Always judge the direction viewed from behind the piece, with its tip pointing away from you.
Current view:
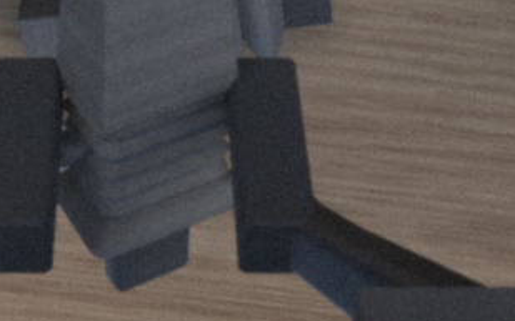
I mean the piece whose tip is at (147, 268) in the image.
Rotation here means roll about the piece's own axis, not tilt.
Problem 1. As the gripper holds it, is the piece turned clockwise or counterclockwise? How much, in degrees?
28° counterclockwise
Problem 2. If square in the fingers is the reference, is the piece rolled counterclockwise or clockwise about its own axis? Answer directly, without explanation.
Counterclockwise
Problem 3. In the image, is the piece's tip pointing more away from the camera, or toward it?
Away
